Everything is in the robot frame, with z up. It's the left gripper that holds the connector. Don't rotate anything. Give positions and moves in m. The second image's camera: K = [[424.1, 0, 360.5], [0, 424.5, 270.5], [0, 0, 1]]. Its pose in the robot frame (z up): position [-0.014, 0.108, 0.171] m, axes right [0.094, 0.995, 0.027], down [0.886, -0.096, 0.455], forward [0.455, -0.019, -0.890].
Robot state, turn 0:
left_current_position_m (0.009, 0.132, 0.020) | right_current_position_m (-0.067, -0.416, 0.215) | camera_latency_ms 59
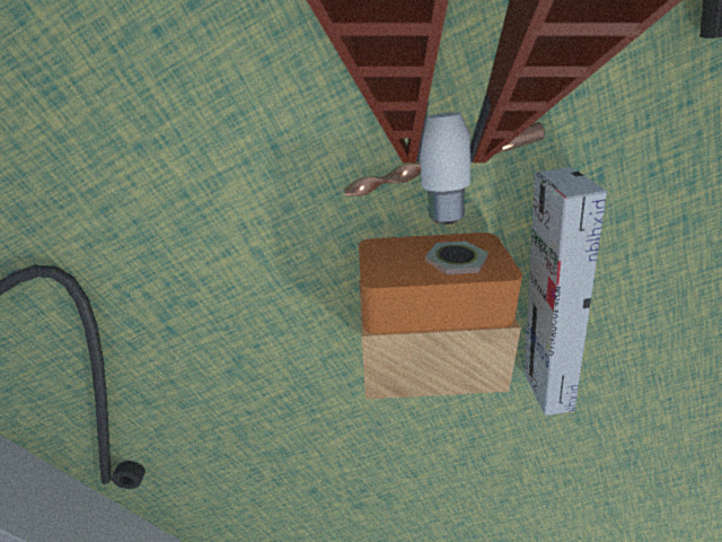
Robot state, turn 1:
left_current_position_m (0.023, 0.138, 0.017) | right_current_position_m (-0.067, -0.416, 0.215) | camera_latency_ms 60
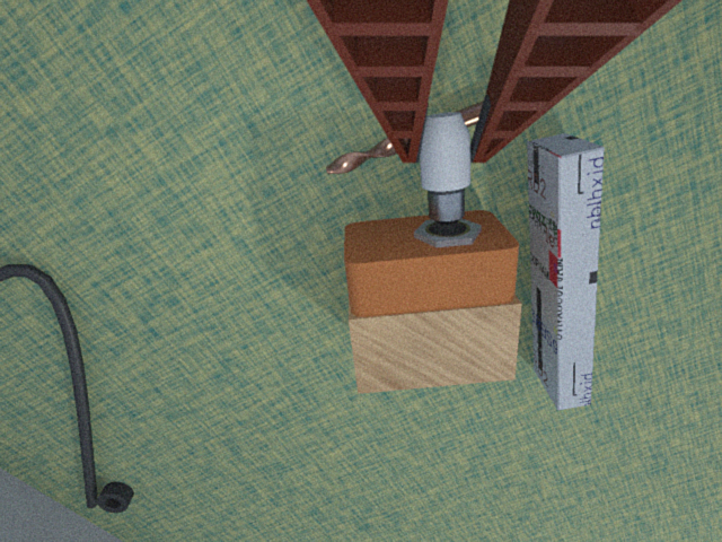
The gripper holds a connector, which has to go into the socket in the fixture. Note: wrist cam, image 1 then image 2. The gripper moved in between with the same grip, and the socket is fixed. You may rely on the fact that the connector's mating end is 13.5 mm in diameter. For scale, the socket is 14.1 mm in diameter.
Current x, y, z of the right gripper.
(-0.067, -0.416, 0.215)
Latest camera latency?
60 ms
